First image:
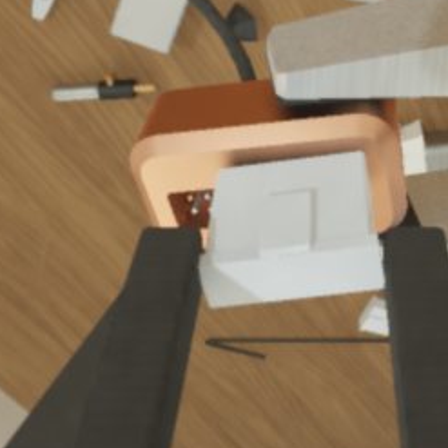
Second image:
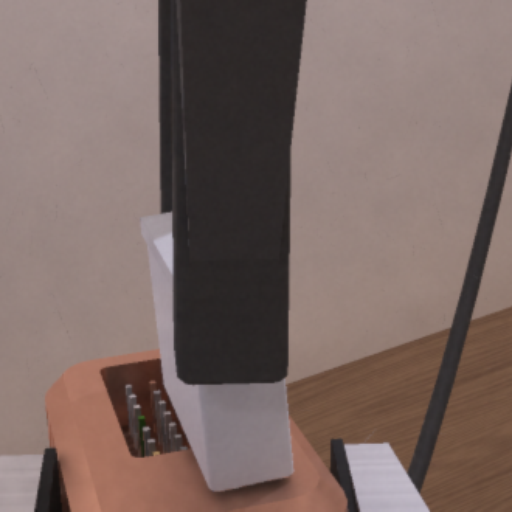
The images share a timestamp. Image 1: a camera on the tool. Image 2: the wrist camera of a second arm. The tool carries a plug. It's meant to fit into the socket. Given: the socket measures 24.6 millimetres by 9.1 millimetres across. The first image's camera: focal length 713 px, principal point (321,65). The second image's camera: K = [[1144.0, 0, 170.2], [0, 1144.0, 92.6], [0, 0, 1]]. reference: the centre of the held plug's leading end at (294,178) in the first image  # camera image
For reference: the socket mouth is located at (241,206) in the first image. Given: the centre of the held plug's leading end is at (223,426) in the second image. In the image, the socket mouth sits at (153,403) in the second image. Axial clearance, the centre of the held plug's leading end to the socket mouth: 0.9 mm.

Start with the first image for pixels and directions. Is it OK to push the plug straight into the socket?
No. Swing the plug's back end 3° to the left, pivoting on its leading end. Shift the plug 8.0 mm to the left and 8.8 mm away from the viewer. Then push it straight in.

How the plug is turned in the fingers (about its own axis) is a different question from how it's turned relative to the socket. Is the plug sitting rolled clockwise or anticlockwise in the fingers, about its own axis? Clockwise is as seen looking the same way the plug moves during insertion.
anticlockwise
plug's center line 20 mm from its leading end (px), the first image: (291,276)
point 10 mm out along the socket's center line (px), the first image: (232,250)
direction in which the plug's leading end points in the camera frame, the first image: [-0.01, -0.55, 0.83]
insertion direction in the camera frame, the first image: [0.05, -0.53, 0.85]
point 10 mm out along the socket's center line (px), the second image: (145,319)
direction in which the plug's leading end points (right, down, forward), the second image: [0.11, 0.97, 0.23]
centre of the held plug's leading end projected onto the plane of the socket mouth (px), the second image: (224,434)
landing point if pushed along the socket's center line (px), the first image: (294,175)

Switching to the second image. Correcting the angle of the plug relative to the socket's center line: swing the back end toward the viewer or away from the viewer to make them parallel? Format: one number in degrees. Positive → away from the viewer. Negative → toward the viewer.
3

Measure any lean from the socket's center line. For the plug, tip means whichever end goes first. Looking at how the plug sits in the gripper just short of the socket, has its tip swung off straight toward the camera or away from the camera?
Its tip has swung 3° away from the camera.
